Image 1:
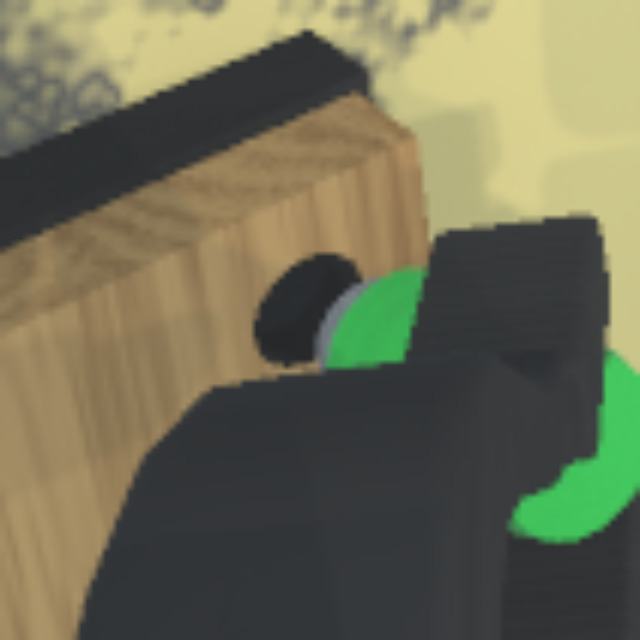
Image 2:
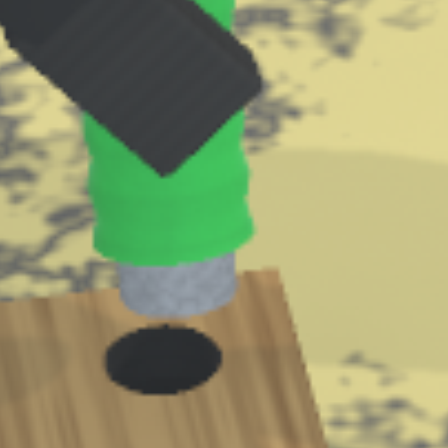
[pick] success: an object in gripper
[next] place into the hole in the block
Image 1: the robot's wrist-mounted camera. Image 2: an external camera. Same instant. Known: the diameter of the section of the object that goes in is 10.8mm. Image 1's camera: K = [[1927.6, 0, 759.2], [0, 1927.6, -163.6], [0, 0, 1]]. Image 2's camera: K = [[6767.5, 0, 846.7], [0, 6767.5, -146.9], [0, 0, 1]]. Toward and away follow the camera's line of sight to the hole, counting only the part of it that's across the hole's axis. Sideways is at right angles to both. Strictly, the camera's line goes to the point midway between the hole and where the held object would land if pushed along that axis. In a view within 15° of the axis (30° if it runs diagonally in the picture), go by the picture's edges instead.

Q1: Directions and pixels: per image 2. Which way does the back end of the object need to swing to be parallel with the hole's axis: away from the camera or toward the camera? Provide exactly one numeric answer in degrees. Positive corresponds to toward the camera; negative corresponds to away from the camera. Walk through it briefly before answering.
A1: Tip at x=179, y=296
10 mm back along its center line: x=170, y=196
If it were straight, that would be at x=175, y=208
The difference has a component of 15.6 px away from the camera
At about 6.26 px/mm, that's 15.6 / 6.26 = 2.5 mm
Its back end leans asin(2.5 / 10) = 14° that way, so its tip points toward the camera
Answer: 14
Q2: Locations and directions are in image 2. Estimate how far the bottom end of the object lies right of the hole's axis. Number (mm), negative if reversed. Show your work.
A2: Tip at x=179, y=296, hole at x=162, y=359
Gap along the axis ≈ 7.0 mm
Pushed straight in, it lands at x=182, y=357
Its miss has a component of 19.8 px right
Scale that way ≈ 10.77 px/mm
Offset = 19.8 / 10.77 = 1.8 mm
Answer: 1.8
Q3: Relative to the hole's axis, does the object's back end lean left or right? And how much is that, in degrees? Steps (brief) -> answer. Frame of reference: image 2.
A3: Tip at x=179, y=296
10 mm back along its center line: x=170, y=196
If it were straight, that would be at x=175, y=208
The difference has a component of 4.2 px left
At about 10.9 px/mm, that's 4.2 / 10.9 = 0.4 mm
Its back end leans asin(0.4 / 10) = 2° that way, so its tip points right
Answer: 2° left
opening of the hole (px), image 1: x=309, y=310
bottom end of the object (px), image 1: x=370, y=337
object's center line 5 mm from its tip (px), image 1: x=400, y=353
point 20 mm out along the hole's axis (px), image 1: x=438, y=423
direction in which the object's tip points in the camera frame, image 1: [-0.65, -0.06, 0.76]
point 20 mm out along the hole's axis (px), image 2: x=153, y=184
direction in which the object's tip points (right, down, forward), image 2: [0.05, 0.95, 0.31]
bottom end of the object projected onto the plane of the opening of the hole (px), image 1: x=327, y=300
